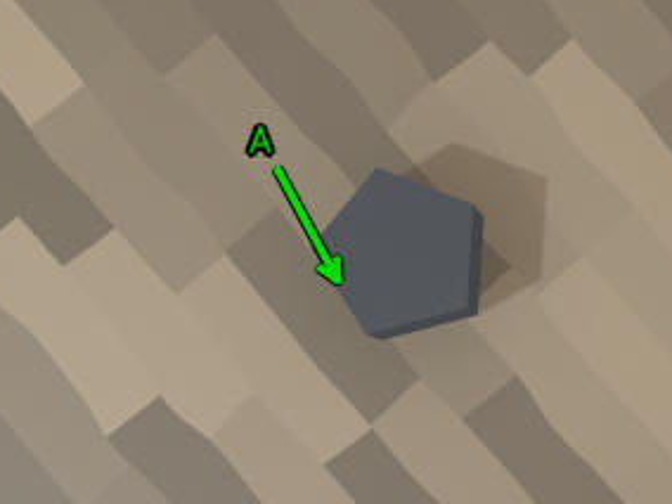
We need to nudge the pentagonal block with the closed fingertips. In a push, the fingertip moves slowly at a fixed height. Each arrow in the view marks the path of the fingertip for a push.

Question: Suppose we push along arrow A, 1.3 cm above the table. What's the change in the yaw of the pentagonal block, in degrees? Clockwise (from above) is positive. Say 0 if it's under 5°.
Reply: -39
